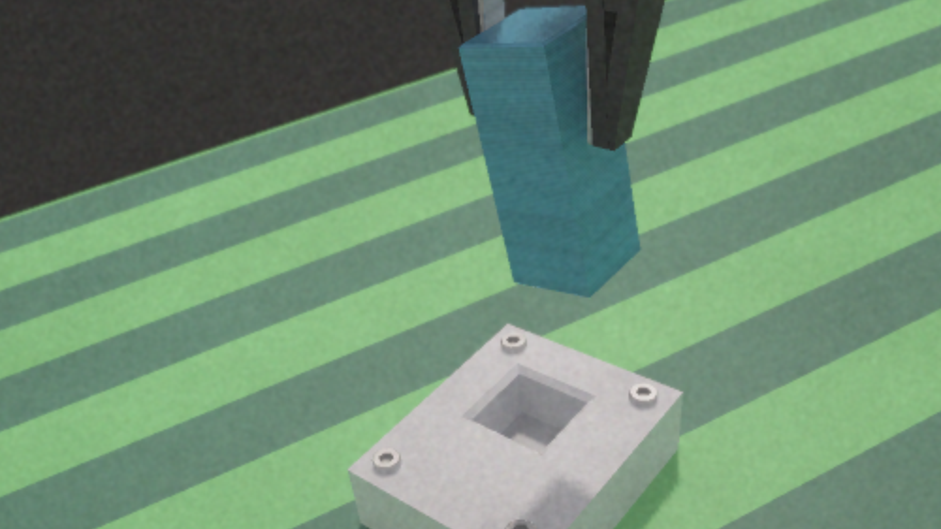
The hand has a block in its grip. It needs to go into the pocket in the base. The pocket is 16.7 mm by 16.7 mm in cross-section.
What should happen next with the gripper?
Swing the block's top 8 degrees right and 5 degrees to the near side, pivoting on its tip. Shift the block 10 mm left and 7 mm to the far side. Then slide it straight in.

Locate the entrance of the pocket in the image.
[528, 406]

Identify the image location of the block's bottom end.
[577, 268]

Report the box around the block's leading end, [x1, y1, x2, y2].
[517, 242, 637, 298]

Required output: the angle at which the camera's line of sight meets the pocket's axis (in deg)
47

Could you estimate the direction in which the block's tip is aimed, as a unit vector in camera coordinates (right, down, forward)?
[0.26, 0.81, 0.52]

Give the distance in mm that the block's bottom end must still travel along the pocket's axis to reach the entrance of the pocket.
37 mm

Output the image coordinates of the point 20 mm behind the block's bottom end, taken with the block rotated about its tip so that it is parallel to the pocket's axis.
[575, 160]

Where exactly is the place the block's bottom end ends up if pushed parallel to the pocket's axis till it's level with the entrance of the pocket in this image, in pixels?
[580, 428]
